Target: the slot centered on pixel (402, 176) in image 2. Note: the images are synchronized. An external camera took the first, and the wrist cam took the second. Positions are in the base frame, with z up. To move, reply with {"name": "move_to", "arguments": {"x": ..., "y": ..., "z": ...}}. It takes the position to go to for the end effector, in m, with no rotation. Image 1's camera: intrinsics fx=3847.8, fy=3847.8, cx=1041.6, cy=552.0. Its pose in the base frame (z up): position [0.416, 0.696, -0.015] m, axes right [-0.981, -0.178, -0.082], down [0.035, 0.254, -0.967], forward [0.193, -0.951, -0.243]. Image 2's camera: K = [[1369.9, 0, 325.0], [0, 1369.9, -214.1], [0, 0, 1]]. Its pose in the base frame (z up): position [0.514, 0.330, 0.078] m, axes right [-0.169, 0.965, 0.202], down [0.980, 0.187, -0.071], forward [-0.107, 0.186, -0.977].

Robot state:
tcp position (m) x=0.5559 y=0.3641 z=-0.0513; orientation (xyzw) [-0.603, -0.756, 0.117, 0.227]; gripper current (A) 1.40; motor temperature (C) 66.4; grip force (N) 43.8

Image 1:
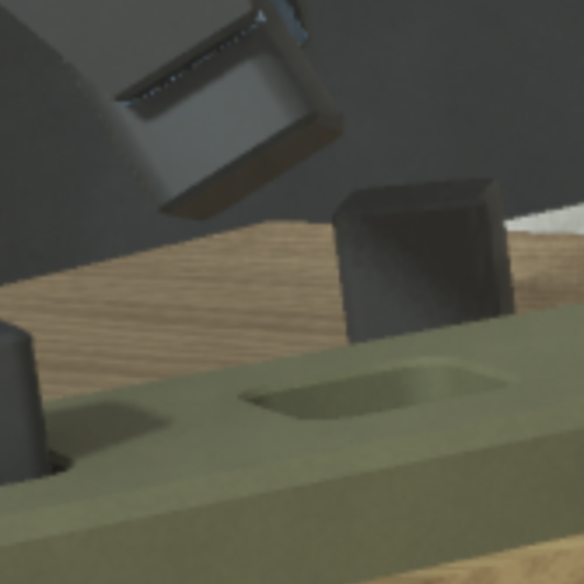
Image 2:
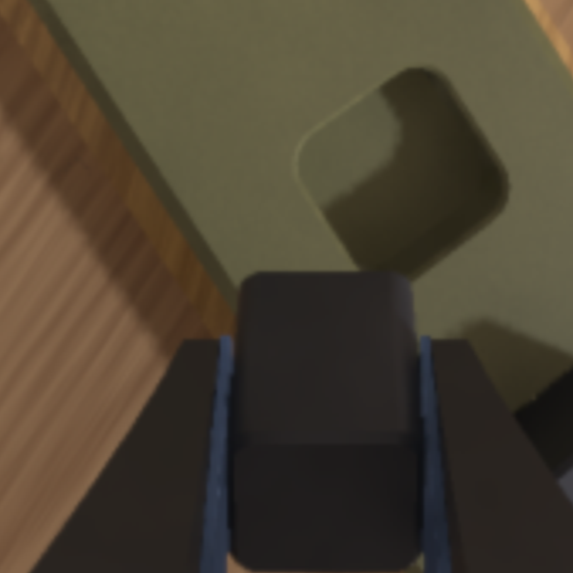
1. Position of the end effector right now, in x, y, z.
x=0.5559 y=0.3641 z=-0.0513
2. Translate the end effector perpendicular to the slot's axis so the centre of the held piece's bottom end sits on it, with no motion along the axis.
{"name": "move_to", "arguments": {"x": 0.5427, "y": 0.3749, "z": -0.0513}}
